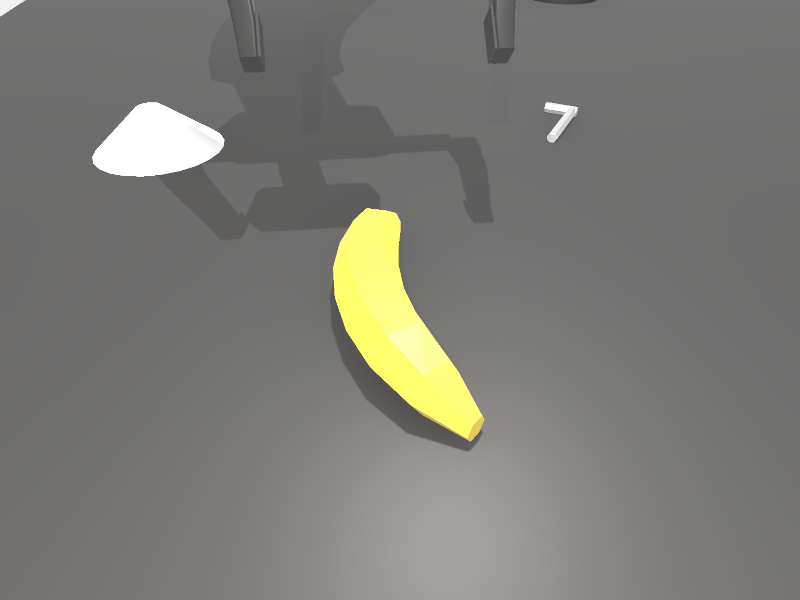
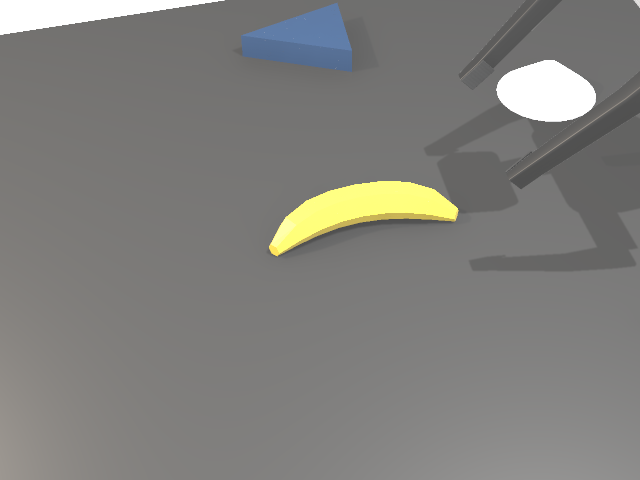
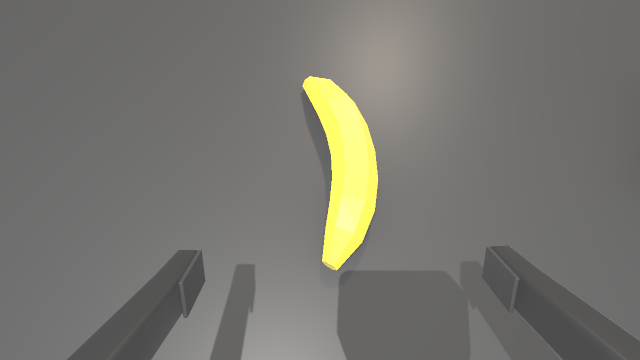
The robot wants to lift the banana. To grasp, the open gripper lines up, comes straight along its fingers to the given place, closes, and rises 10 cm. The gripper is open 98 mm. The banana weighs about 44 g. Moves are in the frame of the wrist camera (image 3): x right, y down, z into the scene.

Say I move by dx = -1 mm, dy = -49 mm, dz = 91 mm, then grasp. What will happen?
It's held firmly, and lifts cleanly.

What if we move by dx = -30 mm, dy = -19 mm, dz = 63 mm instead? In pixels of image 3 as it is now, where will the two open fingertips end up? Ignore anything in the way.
(183, 200) and (372, 198)

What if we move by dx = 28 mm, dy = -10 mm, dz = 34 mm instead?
(292, 224) and (514, 221)
